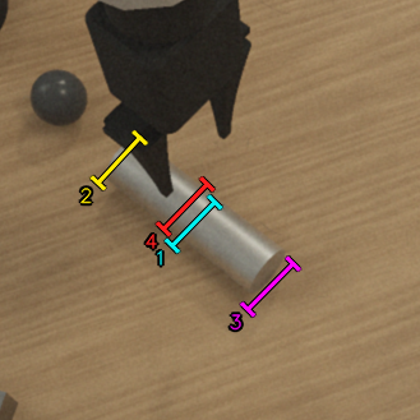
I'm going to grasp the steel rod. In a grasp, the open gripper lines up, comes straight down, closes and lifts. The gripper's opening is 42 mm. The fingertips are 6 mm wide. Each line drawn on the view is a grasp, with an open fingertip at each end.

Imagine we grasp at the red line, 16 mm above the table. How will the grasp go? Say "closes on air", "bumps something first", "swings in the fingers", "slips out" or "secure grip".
secure grip
